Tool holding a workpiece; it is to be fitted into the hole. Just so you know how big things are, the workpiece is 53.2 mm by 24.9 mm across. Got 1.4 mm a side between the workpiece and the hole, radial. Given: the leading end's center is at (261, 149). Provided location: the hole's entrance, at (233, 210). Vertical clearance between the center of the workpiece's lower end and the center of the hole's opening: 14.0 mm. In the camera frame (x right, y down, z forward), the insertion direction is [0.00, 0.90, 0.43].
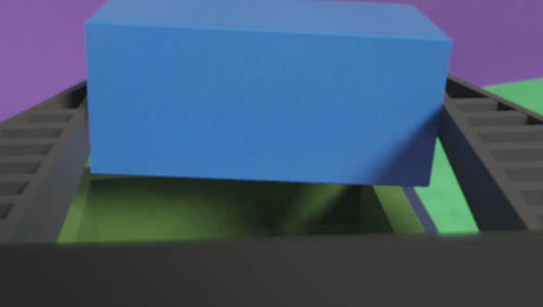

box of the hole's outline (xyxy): [68, 165, 401, 268]
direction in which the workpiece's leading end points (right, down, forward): [-0.05, 0.94, 0.35]
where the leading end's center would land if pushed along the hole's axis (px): (261, 216)
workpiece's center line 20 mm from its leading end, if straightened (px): (260, 41)
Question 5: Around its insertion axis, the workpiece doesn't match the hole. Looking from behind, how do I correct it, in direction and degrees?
Counter-clockwise by 5°
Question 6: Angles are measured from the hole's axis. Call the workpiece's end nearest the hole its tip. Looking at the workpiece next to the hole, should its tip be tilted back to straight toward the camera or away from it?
Its tip should be tilted back away from the camera.
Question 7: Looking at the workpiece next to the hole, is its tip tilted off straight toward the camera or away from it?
Its tip is tilted off toward the camera.
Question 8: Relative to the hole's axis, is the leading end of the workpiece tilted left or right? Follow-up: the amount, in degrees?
left, 3 degrees
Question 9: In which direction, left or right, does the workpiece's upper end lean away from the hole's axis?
right
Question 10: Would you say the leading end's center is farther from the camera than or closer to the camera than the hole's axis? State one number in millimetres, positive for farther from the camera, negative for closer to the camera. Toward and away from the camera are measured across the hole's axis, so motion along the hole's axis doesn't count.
-2.0
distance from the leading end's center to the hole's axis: 5.4 mm
